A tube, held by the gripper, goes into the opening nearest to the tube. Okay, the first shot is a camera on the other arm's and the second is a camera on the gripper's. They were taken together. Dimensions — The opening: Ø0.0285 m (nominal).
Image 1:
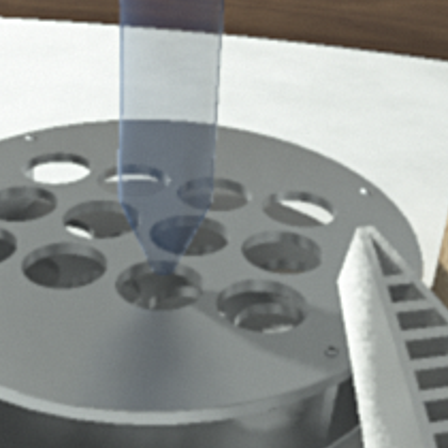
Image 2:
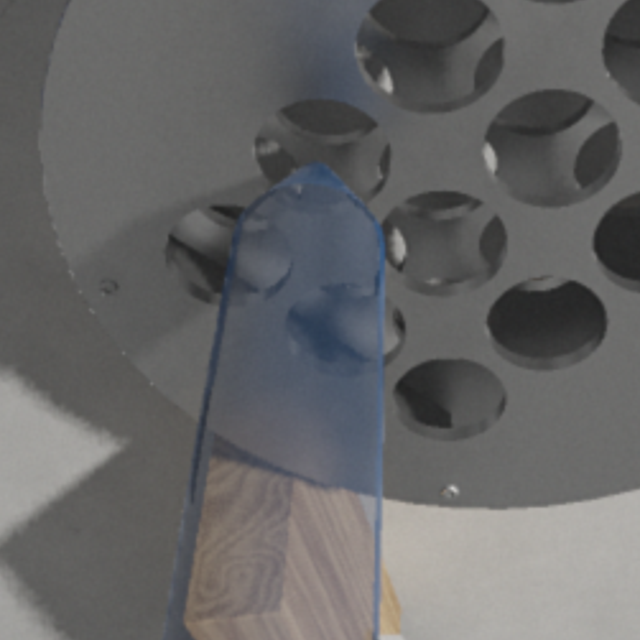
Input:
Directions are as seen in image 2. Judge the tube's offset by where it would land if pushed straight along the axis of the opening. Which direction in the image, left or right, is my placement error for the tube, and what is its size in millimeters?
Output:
Left, 0.9 mm
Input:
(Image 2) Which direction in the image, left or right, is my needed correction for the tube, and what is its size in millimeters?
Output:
Right, 0.9 mm
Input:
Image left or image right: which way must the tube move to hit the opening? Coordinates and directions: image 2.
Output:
Image right
